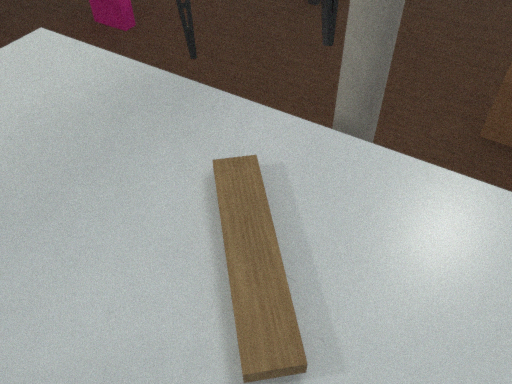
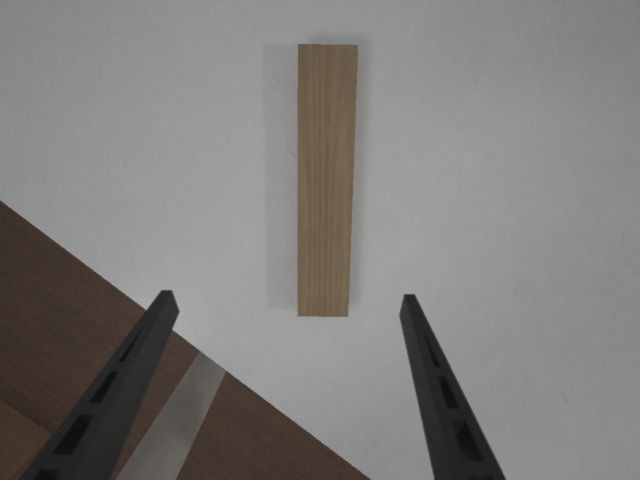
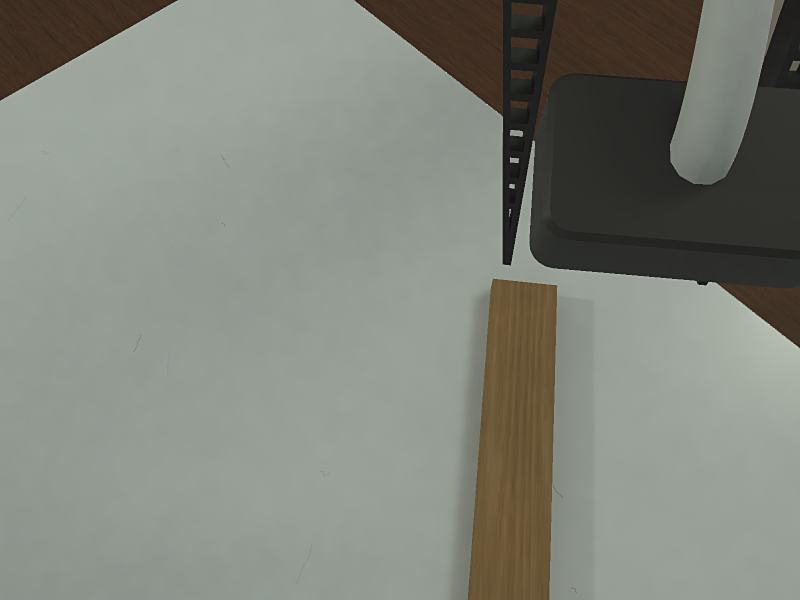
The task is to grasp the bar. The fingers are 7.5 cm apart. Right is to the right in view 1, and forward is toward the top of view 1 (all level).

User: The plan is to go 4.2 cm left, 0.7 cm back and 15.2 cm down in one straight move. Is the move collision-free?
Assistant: No.
